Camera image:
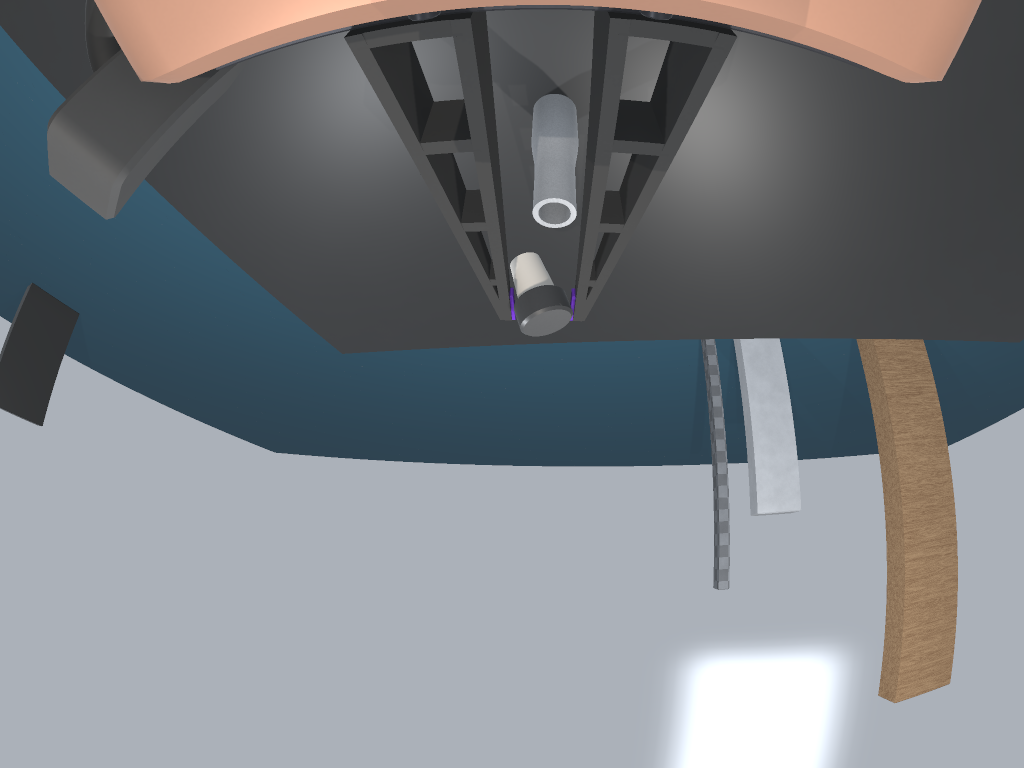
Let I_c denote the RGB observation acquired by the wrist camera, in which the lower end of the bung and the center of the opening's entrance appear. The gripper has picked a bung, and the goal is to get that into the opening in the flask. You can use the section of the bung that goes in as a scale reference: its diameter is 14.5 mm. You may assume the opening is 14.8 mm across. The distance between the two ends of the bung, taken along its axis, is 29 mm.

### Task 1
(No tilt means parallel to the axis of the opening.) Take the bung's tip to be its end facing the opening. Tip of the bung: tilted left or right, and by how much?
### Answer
Left by 19°

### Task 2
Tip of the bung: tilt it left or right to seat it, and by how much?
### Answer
Right by 19°

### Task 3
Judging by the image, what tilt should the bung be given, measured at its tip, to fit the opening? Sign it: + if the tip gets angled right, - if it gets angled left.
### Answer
19°

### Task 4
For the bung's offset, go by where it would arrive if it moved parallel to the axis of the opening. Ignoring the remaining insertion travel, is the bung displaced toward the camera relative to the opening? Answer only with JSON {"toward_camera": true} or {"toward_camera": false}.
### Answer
{"toward_camera": true}

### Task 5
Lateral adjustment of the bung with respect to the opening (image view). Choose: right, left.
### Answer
Right

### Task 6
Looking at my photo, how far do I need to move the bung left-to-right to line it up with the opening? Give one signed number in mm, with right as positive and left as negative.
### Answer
+11.7 mm

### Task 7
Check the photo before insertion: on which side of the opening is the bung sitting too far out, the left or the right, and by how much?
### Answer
The left, 11.7 mm
